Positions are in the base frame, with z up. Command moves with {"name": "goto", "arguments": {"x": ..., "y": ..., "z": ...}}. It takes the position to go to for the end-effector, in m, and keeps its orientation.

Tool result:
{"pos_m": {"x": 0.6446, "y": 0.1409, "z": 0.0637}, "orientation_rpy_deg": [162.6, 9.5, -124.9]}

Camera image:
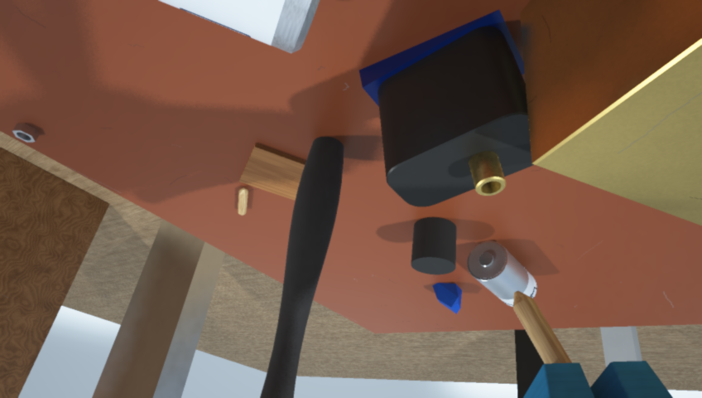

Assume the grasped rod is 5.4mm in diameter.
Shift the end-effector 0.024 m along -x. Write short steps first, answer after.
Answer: Now at {"x": 0.6446, "y": 0.1409, "z": 0.0637}
Move by {"x": -0.0240, "y": 0.0000, "z": 0.0000}
x: 0.6446 - 0.0240 = 0.6206
y: 0.1409 + 0.0000 = 0.1409
z: 0.0637 + 0.0000 = 0.0637
Answer: {"name": "goto", "arguments": {"x": 0.6206, "y": 0.1409, "z": 0.0637}}
